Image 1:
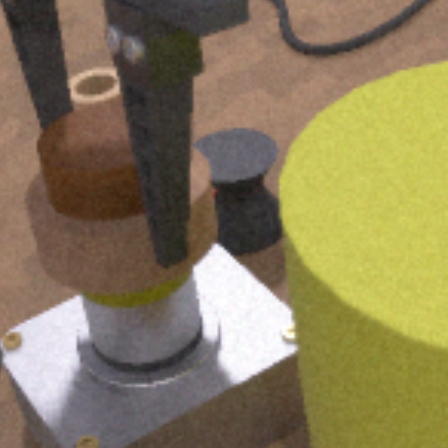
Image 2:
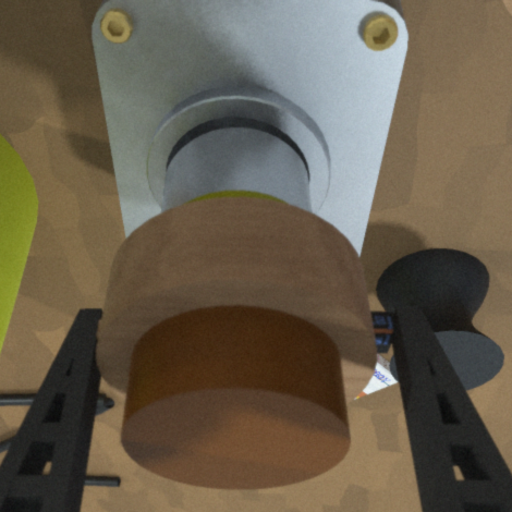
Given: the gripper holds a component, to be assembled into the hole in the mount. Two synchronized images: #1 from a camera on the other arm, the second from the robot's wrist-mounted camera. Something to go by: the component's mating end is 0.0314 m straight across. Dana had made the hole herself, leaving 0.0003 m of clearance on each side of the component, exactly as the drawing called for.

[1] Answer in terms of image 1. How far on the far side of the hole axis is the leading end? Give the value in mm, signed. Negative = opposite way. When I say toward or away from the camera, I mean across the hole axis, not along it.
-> -0.1

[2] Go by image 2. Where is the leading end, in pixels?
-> (236, 184)

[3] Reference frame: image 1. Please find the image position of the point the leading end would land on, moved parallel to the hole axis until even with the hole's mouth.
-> (147, 331)

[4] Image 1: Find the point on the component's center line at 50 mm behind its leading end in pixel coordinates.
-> (115, 174)

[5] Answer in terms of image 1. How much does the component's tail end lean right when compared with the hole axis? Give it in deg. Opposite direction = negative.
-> 1

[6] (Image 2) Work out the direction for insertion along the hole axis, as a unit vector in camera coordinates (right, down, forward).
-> [0.11, -0.74, 0.66]

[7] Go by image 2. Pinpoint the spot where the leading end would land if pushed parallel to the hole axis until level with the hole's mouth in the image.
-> (236, 180)

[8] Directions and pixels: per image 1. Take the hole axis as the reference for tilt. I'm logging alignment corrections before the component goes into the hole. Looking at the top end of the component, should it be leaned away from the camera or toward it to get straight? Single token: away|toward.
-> toward

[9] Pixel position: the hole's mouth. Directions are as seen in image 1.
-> (147, 331)

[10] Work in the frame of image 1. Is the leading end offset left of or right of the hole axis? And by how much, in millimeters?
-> 0.0 mm

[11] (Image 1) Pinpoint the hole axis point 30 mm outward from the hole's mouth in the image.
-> (128, 250)

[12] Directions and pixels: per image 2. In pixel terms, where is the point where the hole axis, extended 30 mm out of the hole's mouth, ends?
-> (224, 278)

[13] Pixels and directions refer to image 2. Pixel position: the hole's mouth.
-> (236, 180)

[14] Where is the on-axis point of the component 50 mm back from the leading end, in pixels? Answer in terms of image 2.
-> (235, 380)

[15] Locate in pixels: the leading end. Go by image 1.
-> (146, 328)
